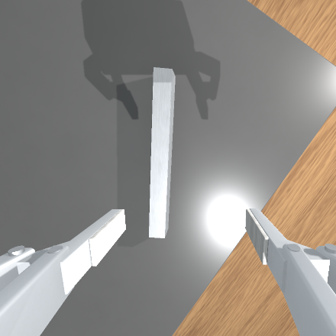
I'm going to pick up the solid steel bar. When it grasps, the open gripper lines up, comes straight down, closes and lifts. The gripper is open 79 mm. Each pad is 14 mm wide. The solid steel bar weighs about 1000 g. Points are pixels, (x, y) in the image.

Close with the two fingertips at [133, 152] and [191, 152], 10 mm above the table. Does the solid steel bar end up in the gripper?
Yes.
